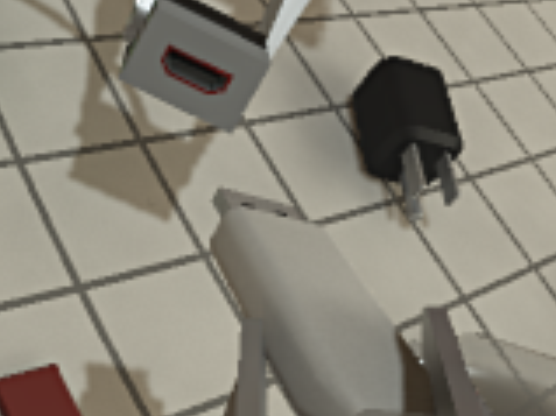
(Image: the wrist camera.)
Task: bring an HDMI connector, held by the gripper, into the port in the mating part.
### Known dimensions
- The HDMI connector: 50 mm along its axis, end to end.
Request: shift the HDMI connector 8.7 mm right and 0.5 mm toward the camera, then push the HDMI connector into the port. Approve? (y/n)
No. That move goes the wrong way. Swing the HDMI connector's back end 16° left and 8° toward the camera, pivoting on its tip. Turn it 2° clockwise, as seen from its back end. Shift the HDMI connector 8.7 mm left and 0.5 mm toward the camera. Then guide it straight in.

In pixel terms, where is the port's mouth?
(194, 72)

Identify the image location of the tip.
(249, 207)

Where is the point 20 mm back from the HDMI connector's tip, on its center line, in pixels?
(295, 283)

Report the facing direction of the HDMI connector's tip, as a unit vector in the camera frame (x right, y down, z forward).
[-0.39, -0.39, 0.84]

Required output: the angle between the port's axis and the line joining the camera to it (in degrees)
20

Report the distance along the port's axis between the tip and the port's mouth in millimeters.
63.5 mm

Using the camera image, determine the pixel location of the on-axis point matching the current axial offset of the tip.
(194, 207)

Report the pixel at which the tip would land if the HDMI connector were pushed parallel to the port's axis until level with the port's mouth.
(234, 72)
